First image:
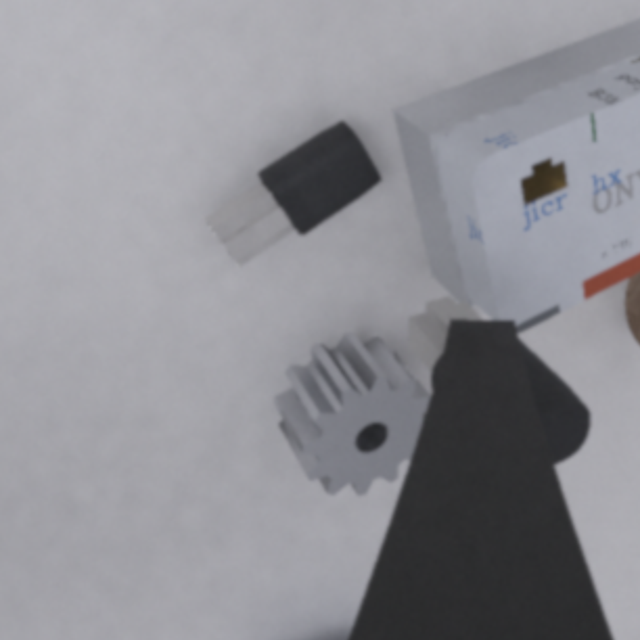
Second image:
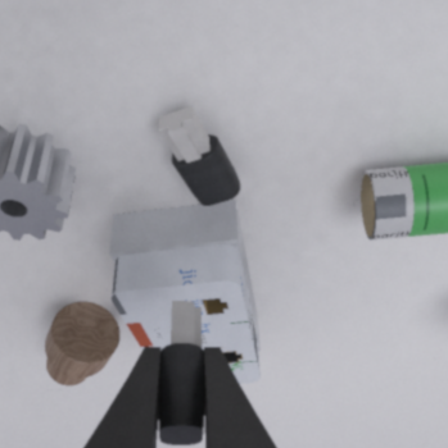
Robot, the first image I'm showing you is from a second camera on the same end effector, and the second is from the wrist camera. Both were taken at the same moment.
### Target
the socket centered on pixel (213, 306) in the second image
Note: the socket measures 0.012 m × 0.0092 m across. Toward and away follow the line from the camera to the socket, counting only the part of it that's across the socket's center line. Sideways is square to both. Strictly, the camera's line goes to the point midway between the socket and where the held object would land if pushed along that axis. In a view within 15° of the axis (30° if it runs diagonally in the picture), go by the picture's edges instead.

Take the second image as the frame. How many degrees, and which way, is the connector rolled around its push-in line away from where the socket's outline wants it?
12.2° clockwise.

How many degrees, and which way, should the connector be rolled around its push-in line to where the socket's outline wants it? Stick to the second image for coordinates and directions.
12.2° counterclockwise.

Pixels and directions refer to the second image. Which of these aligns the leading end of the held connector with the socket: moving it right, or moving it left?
Right

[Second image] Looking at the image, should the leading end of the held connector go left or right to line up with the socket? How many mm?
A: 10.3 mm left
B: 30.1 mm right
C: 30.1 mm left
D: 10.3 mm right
D

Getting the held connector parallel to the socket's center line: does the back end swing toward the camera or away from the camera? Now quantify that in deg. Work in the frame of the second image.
0.0°

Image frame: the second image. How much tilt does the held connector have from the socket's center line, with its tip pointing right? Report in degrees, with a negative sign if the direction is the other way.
0.0

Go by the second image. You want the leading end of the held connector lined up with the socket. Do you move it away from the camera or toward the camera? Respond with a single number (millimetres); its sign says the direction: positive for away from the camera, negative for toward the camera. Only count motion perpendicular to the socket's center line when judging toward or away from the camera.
39.7

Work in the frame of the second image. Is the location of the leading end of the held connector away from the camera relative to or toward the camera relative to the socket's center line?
Toward

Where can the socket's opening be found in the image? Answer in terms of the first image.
[544, 183]

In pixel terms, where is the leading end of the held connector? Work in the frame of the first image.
[436, 323]

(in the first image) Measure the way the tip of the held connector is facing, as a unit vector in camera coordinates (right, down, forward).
[-0.53, -0.40, 0.75]

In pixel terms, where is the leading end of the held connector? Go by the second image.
[183, 310]

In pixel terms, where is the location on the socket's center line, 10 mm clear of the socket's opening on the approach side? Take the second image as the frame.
[213, 329]

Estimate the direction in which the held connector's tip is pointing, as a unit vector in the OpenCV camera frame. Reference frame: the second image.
[-0.02, -0.83, 0.56]

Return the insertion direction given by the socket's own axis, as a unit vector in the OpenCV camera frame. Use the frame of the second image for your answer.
[-0.02, -0.83, 0.56]

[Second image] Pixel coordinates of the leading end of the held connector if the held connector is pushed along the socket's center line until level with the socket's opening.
[184, 245]

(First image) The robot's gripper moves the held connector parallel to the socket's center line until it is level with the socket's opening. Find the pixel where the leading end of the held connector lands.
[384, 267]
